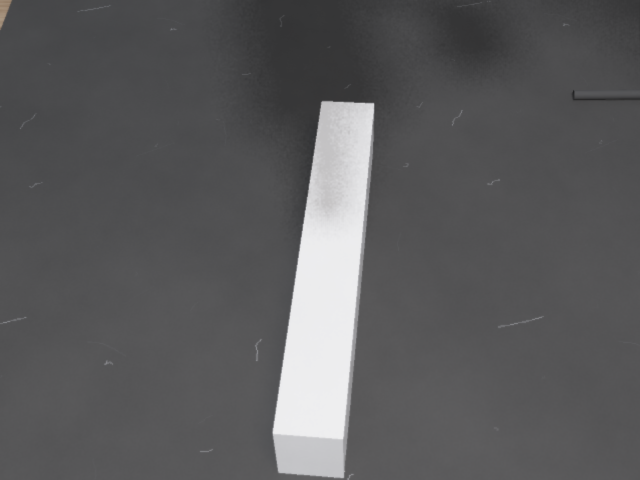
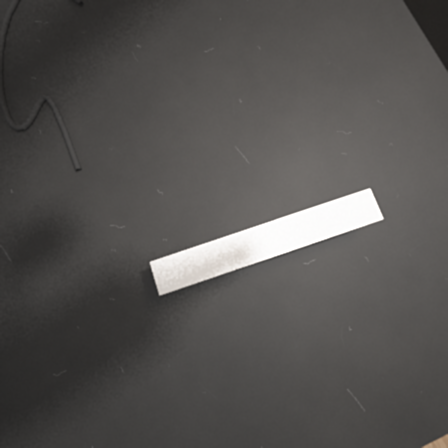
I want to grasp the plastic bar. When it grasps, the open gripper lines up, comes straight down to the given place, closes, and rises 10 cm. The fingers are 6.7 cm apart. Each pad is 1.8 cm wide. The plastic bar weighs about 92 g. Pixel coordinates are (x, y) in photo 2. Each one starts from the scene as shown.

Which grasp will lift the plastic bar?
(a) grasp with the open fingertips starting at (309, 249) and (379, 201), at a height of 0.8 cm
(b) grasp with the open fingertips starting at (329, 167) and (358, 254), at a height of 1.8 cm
(b)

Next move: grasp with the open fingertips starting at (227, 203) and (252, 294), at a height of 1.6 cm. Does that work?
Yes.

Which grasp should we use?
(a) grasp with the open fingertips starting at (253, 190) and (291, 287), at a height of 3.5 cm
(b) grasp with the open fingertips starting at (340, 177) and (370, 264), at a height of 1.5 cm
(b)

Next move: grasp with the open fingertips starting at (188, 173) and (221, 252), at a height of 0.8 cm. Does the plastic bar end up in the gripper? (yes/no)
no

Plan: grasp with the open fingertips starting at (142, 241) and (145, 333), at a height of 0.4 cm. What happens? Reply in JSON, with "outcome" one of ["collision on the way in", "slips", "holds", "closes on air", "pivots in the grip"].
{"outcome": "closes on air"}

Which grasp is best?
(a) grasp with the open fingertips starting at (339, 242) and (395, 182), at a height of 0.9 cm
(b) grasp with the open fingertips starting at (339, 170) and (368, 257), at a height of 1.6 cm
(b)
